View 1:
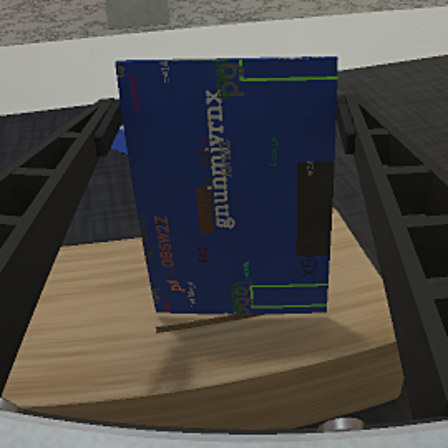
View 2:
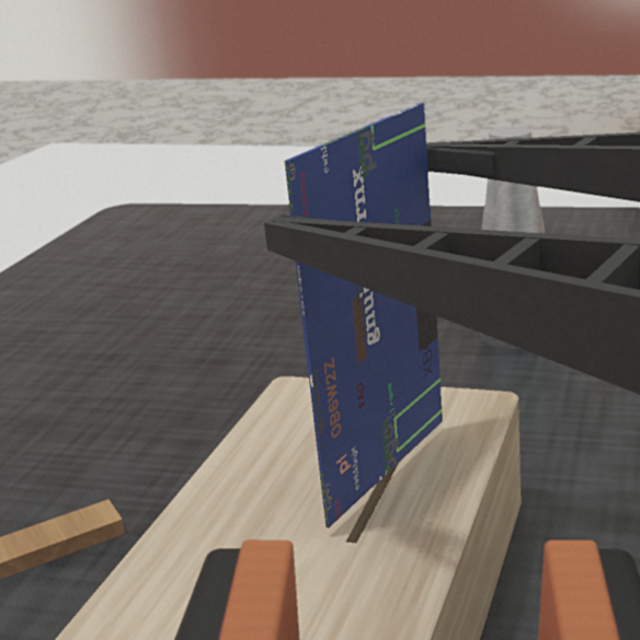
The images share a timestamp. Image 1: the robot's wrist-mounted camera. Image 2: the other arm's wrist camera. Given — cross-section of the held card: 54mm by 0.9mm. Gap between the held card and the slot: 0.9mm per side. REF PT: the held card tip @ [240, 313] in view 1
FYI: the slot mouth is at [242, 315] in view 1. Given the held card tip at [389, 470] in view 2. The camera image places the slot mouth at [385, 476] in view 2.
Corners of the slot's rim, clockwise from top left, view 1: [156, 326], [324, 295], [326, 300], [157, 332]
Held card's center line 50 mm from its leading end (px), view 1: [231, 185]
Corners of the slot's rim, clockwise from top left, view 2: [409, 421], [419, 422], [356, 542], [345, 541]
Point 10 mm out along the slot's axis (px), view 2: [382, 441]
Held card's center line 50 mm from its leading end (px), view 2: [373, 283]
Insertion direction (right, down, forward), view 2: [0.06, 0.92, 0.39]
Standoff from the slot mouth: 2 mm
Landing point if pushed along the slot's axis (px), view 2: [389, 479]
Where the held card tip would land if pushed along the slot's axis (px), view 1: [240, 318]
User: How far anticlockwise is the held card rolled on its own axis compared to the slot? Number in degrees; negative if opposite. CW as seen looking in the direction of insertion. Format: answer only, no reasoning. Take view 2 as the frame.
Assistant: -15.0
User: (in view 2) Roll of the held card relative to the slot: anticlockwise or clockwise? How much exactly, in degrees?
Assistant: Clockwise, 15.0°
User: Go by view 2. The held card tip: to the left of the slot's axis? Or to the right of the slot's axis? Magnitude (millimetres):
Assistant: Right, 1 mm
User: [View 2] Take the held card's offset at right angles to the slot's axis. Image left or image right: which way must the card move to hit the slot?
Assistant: Image left
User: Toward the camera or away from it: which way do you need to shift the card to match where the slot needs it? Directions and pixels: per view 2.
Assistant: Away
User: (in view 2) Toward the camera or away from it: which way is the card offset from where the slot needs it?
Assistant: Toward
